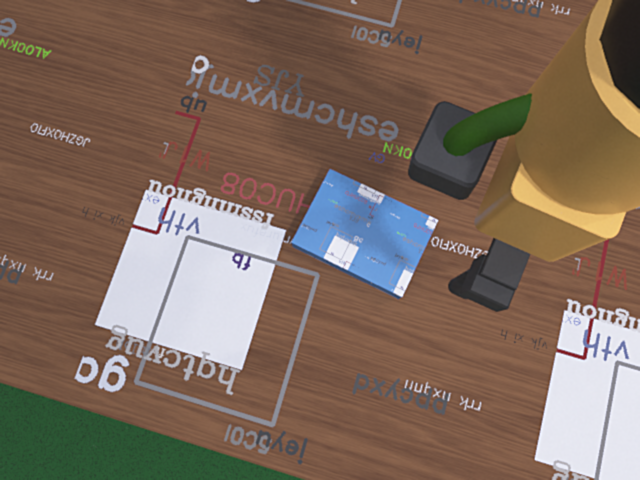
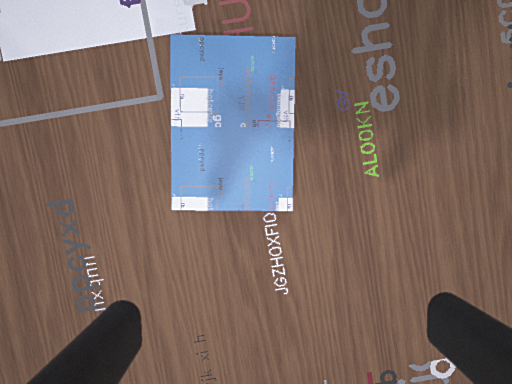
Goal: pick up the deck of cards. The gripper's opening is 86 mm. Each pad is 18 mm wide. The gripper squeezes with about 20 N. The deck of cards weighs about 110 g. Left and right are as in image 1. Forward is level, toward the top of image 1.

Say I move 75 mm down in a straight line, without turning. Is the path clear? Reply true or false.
true
